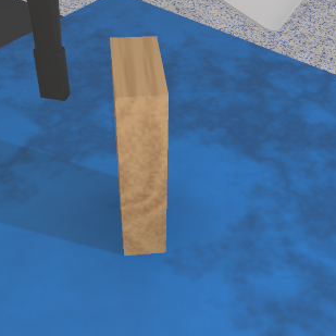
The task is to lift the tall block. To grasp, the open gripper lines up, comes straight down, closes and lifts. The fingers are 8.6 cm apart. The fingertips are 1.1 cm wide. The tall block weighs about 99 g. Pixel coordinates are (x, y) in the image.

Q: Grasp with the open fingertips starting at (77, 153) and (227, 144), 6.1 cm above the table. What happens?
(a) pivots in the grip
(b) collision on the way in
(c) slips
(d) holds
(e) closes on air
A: d
